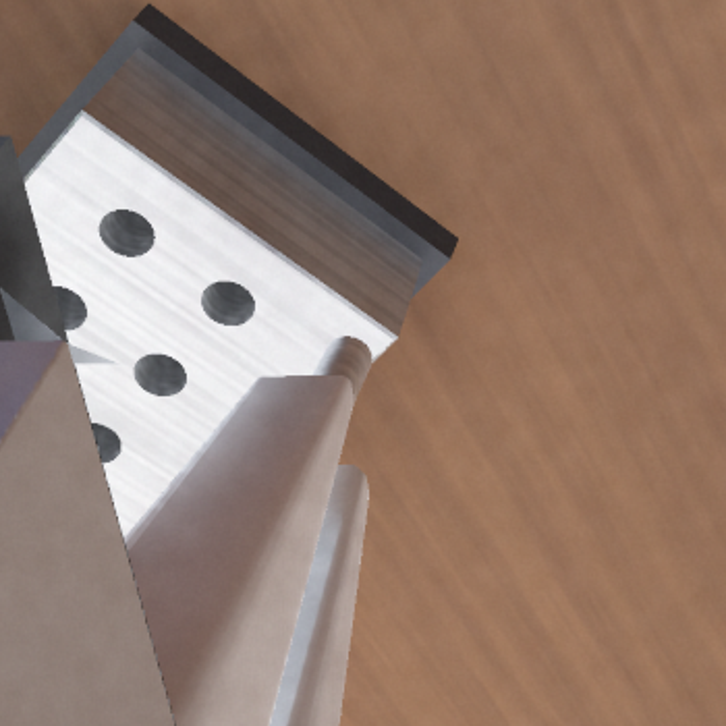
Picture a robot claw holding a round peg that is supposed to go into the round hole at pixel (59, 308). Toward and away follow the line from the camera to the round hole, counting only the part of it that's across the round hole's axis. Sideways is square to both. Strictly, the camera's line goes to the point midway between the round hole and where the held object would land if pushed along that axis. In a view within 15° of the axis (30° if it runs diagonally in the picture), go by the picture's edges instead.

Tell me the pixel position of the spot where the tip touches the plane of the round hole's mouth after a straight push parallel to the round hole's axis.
(367, 307)
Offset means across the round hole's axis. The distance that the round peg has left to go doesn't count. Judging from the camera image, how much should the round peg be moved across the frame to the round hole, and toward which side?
31 mm toward the left
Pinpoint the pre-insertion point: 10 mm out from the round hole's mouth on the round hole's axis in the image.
(24, 357)
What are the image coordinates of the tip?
(349, 355)
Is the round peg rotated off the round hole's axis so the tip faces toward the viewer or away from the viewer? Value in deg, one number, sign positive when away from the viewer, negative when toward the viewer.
7
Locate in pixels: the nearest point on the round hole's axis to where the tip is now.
(23, 358)
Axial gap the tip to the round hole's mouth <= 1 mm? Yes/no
No
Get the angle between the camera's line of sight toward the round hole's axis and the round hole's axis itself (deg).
39 degrees
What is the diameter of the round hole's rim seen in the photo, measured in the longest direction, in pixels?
57 px
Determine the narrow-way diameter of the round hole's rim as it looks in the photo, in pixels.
43 px
